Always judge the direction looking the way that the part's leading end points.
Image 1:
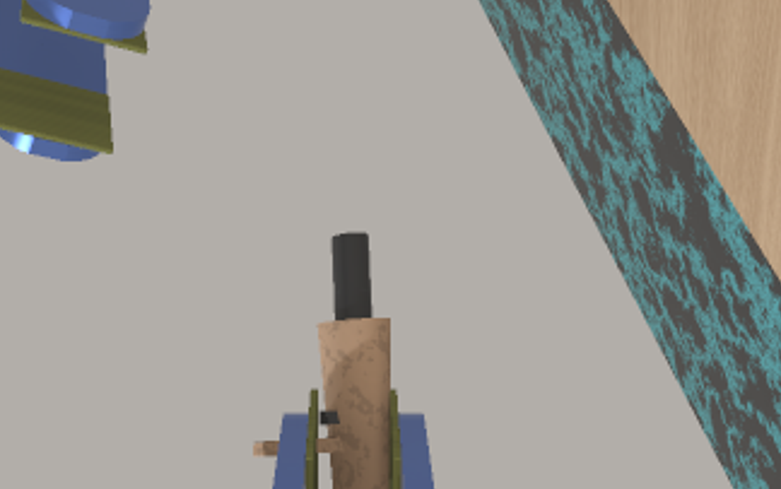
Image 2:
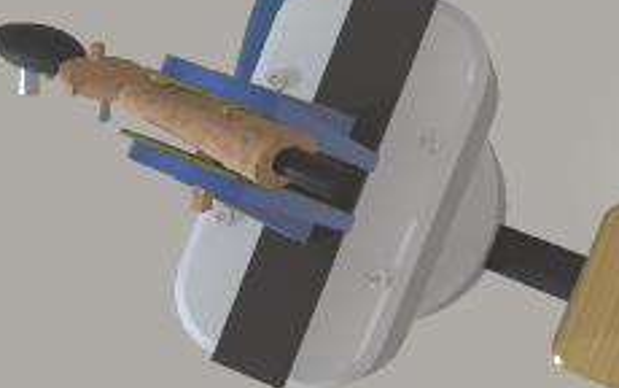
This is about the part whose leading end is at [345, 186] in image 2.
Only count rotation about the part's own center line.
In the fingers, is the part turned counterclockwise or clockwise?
clockwise
